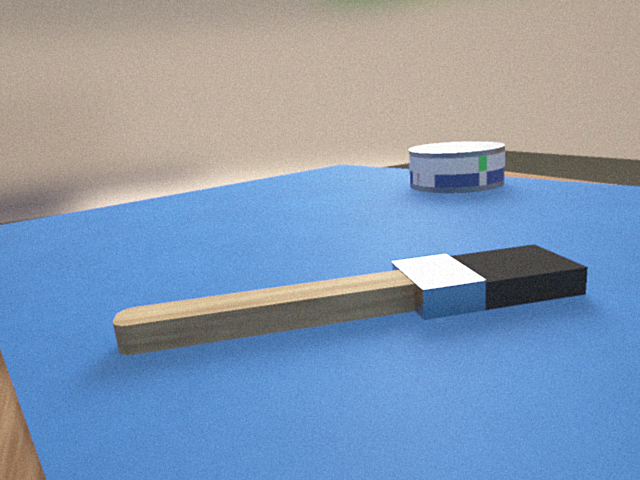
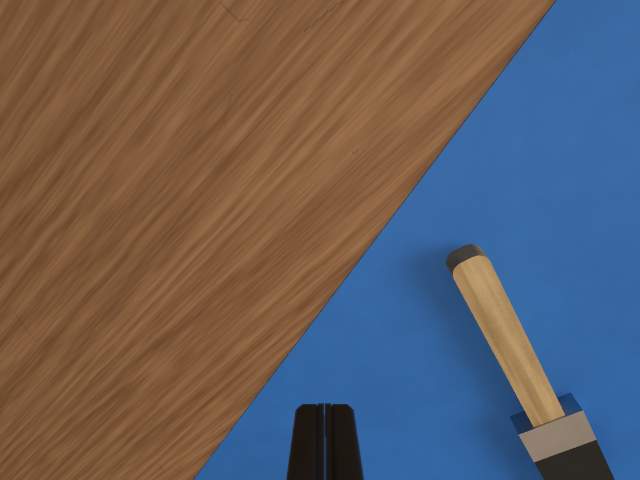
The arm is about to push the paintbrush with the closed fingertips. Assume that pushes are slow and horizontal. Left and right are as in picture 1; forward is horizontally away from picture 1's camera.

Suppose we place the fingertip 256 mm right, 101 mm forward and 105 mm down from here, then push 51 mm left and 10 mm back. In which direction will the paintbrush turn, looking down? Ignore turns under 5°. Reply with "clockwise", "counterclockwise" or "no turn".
no turn
